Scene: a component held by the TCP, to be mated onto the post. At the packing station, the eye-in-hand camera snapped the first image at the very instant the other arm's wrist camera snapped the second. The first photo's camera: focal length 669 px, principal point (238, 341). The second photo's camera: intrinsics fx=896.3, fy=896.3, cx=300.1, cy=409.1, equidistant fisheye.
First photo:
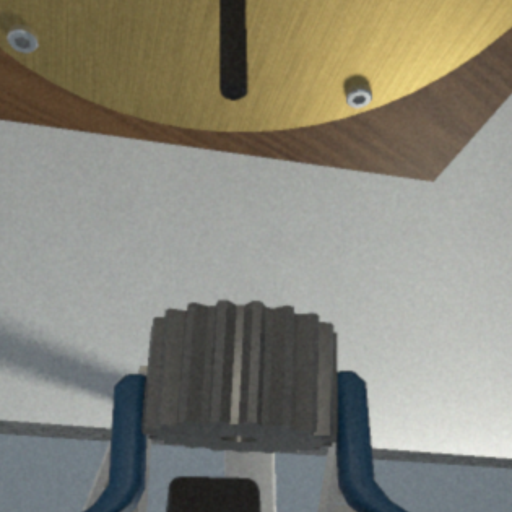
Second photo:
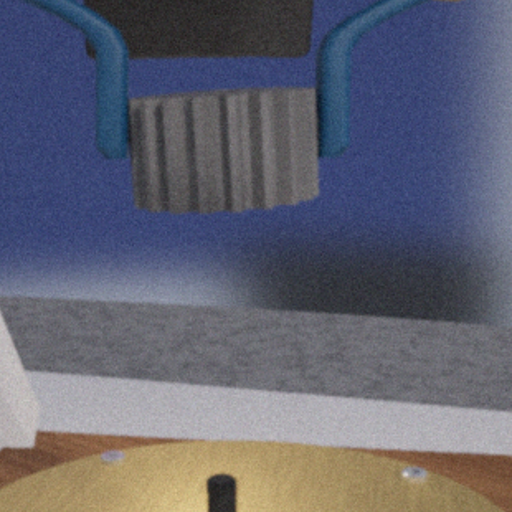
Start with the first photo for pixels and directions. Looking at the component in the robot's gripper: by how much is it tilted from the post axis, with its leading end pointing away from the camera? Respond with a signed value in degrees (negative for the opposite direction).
-4

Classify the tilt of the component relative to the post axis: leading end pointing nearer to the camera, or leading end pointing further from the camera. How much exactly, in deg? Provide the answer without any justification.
4° nearer

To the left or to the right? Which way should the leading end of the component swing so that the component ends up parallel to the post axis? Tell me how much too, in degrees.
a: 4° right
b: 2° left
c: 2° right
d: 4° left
d

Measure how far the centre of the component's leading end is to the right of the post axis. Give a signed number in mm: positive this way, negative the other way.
1.1
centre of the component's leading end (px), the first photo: (244, 332)
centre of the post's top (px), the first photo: (234, 92)
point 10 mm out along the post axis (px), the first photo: (234, 134)
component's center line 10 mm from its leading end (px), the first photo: (241, 390)
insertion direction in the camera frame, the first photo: [-0.01, -0.93, 0.36]
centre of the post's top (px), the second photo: (221, 478)
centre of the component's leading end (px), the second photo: (226, 197)
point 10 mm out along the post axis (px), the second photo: (220, 426)
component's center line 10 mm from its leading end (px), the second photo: (223, 139)
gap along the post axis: 51.0 mm
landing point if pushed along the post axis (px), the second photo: (227, 477)
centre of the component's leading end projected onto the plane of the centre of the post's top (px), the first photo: (239, 92)

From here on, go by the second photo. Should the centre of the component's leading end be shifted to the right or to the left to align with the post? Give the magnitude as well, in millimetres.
1.1 mm left

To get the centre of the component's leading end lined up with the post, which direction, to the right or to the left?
left

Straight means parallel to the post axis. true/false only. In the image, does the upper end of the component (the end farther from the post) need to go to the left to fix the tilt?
false

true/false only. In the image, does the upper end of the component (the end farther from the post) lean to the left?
true
